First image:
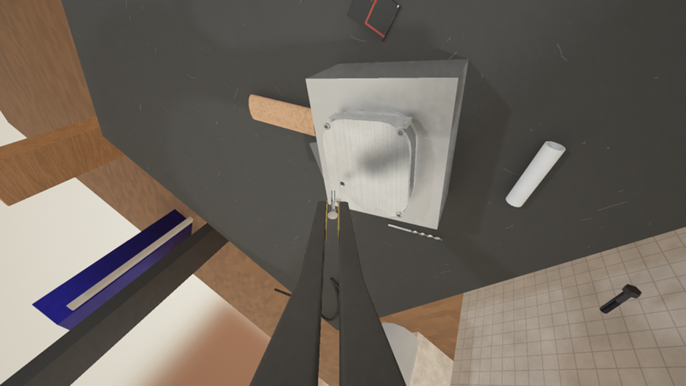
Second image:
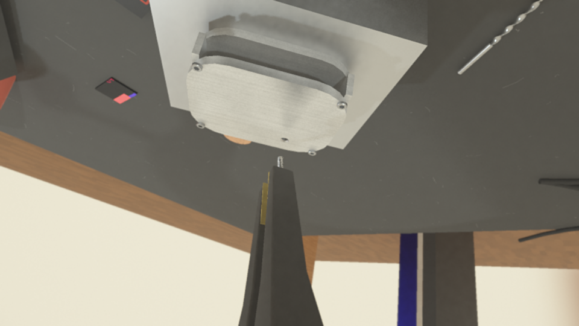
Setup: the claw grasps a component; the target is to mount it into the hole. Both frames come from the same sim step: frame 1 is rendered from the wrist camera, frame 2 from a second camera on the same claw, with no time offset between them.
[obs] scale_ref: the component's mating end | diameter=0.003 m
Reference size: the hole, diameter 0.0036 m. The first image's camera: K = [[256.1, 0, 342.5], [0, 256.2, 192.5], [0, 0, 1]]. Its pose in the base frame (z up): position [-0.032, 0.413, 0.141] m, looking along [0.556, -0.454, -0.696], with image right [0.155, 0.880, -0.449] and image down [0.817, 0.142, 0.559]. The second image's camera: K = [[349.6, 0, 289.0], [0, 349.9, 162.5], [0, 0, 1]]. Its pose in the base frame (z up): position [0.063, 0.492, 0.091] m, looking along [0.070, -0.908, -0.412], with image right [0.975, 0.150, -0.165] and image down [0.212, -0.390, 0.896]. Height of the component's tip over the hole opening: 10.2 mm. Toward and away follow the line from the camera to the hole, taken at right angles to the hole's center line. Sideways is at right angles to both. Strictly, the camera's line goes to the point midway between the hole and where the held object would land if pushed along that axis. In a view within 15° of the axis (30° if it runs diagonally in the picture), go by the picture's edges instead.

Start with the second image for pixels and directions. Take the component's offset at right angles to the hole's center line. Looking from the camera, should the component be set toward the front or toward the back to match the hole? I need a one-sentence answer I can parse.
It should be set toward the front.

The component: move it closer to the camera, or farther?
Closer

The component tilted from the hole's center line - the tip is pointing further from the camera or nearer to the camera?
Further
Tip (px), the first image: [333, 191]
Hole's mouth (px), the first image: [342, 184]
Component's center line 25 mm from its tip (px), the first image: [332, 215]
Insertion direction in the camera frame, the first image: [0.45, -0.56, 0.70]
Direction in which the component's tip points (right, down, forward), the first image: [-0.01, -0.64, 0.77]
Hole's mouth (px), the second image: [284, 140]
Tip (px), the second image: [280, 158]
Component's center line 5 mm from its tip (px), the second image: [280, 164]
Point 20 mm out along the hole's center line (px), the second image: [277, 173]
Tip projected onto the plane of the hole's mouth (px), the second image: [283, 141]
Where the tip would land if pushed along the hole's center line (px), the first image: [339, 183]

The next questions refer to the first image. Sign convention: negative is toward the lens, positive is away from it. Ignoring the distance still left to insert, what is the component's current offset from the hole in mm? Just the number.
1.4

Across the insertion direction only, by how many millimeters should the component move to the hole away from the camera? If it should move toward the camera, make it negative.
-1.4 mm

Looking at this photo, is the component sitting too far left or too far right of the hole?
It's sitting too far left.
